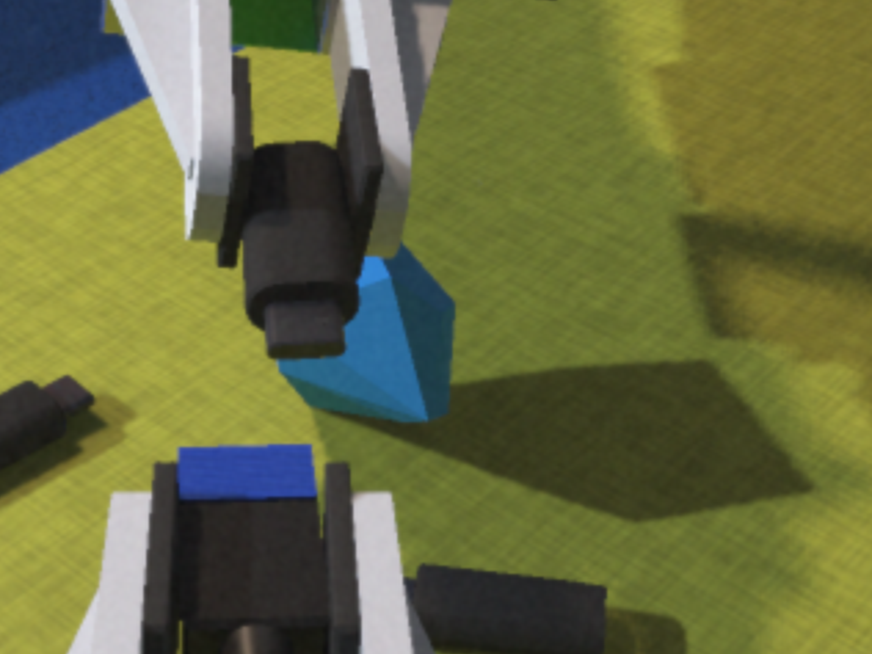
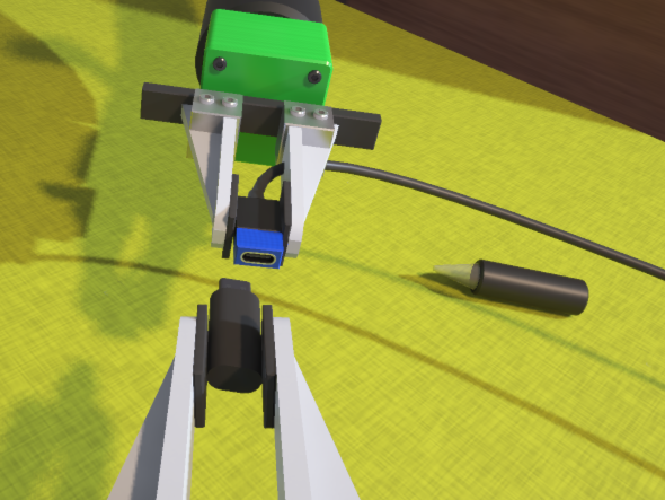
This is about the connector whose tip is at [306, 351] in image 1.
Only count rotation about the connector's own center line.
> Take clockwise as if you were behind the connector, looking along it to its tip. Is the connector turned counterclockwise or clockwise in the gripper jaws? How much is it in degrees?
Clockwise, 10.8°

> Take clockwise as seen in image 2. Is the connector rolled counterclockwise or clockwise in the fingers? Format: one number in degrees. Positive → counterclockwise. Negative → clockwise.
-10.8
